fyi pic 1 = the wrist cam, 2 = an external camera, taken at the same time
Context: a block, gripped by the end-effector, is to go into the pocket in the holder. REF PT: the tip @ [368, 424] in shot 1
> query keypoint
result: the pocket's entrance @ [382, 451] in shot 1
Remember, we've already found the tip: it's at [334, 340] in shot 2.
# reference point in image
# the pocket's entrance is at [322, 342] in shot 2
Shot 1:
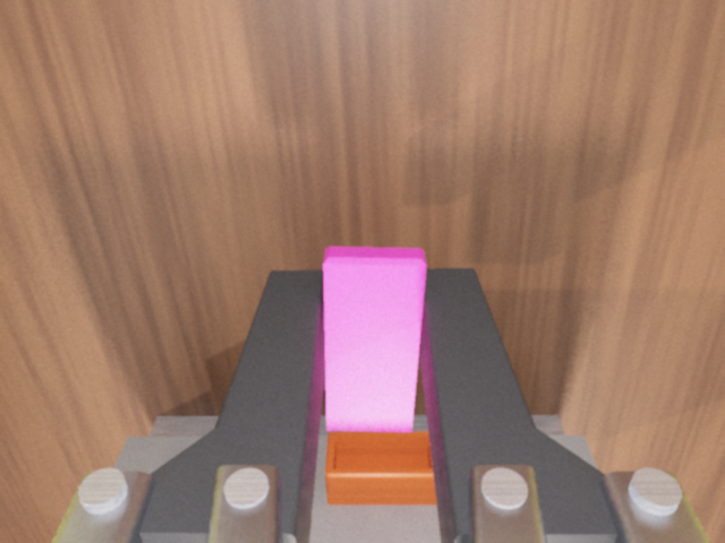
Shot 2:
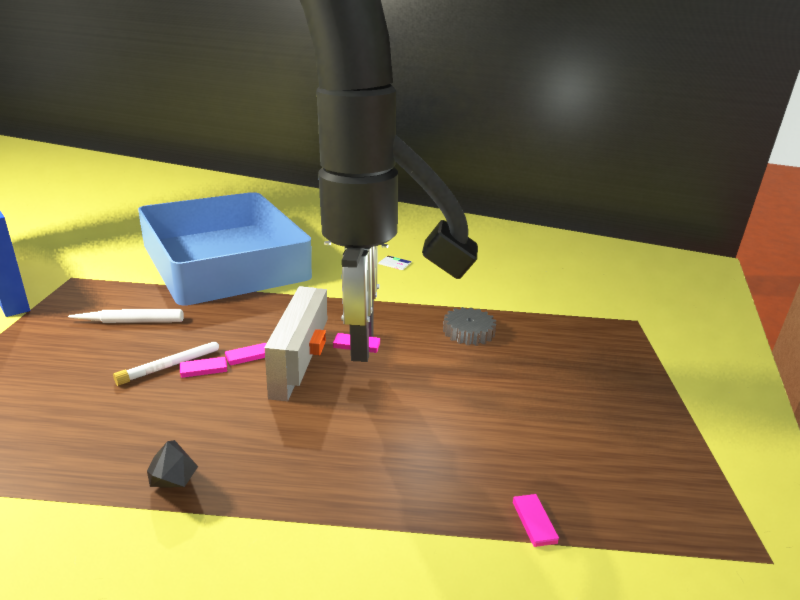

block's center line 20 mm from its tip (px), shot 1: [371, 340]
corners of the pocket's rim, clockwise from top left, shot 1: [335, 436], [428, 435], [432, 468], [333, 468]
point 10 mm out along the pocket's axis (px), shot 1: [382, 415]
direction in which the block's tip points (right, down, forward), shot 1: [-0.01, 0.85, 0.52]
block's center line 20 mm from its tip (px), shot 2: [358, 343]
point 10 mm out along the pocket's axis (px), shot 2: [334, 343]
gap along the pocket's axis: 9.5 mm
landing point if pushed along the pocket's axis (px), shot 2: [323, 339]
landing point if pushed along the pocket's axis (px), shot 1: [369, 459]

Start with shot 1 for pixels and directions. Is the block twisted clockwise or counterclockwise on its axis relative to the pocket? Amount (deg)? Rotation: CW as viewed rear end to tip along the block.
0°

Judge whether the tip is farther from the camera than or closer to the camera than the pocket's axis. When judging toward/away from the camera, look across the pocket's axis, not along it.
closer

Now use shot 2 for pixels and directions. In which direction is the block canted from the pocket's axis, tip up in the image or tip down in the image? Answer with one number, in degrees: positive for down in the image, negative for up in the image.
-1

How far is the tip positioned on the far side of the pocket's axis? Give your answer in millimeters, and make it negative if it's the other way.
1.1

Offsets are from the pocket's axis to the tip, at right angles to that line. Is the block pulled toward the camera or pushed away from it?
pushed
